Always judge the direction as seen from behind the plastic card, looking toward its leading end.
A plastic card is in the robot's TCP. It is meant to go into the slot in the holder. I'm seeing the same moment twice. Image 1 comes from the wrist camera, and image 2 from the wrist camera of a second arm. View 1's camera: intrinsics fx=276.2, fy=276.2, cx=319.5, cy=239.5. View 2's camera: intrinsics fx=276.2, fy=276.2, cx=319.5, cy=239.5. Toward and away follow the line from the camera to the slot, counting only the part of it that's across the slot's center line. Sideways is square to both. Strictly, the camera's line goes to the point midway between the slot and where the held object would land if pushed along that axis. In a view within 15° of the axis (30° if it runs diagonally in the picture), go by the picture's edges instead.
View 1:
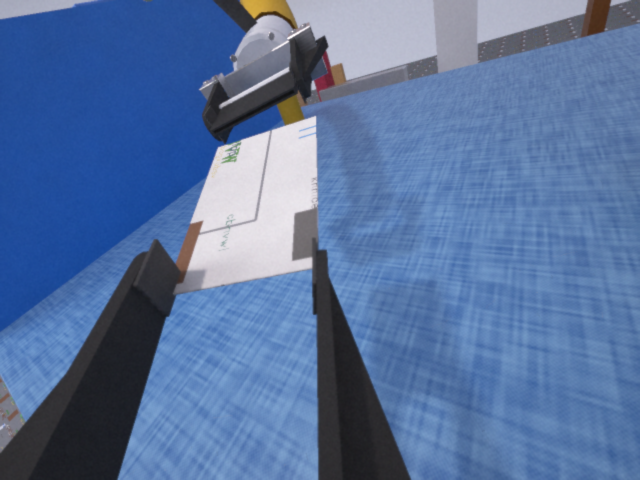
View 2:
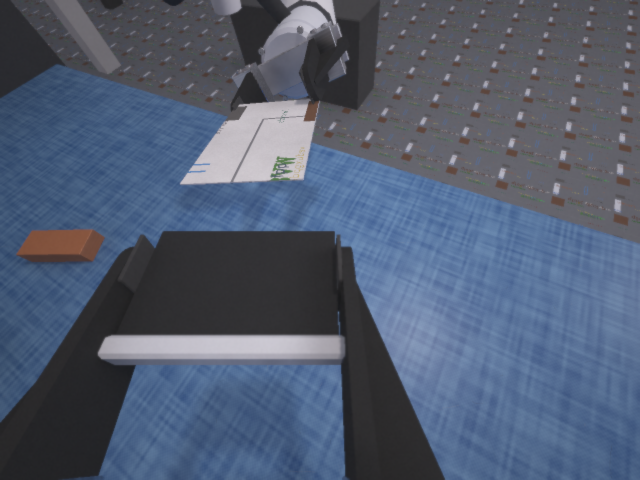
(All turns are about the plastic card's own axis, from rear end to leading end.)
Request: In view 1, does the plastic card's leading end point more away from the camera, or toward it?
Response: Away
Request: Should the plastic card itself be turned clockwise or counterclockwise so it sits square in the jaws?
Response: Clockwise
